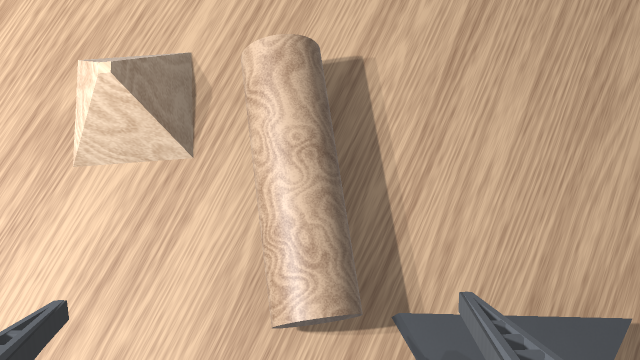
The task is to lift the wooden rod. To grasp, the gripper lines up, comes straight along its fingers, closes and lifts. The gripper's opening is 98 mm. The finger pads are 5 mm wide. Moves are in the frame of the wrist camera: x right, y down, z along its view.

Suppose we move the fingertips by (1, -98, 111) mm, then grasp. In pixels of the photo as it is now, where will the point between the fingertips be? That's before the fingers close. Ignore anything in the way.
(290, 31)

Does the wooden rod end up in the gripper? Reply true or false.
false
